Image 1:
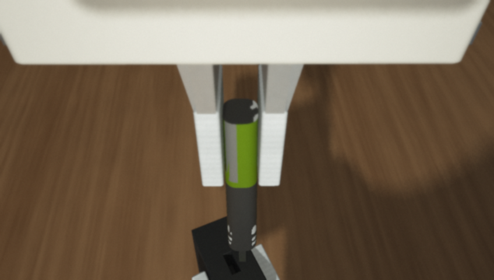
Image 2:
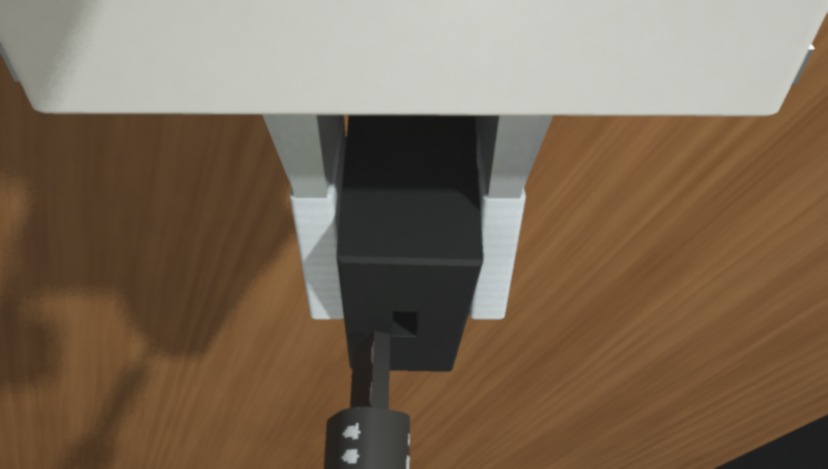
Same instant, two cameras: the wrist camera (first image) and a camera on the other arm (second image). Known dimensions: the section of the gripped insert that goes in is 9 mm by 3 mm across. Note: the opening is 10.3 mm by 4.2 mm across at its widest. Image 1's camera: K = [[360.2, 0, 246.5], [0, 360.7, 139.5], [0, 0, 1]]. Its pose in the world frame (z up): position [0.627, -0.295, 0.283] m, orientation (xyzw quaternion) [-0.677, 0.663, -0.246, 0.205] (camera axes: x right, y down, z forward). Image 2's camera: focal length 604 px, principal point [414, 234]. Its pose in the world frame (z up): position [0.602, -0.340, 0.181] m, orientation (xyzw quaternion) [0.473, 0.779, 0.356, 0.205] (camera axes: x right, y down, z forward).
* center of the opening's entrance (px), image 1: [231, 262]
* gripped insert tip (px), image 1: [242, 252]
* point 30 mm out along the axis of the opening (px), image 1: [230, 225]
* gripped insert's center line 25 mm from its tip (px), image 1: [241, 220]
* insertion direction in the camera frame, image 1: [-0.01, 0.72, 0.70]
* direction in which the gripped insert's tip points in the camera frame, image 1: [0.00, 0.72, 0.70]
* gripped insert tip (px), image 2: [371, 340]
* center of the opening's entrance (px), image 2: [404, 324]
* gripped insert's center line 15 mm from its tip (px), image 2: [367, 429]
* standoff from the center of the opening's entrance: 3 mm
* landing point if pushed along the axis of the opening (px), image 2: [372, 326]
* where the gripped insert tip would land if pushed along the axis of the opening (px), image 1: [242, 255]

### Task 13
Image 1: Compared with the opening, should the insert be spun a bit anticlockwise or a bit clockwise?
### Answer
anticlockwise

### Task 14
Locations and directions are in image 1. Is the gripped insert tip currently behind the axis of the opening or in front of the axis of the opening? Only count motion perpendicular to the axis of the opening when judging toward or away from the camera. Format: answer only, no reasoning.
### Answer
behind

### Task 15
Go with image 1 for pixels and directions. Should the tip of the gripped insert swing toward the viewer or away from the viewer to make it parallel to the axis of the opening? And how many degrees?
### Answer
0°

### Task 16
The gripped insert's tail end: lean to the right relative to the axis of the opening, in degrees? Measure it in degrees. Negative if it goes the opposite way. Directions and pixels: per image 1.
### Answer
0

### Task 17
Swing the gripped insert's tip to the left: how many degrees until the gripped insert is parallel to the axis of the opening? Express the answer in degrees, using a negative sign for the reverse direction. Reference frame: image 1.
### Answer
0
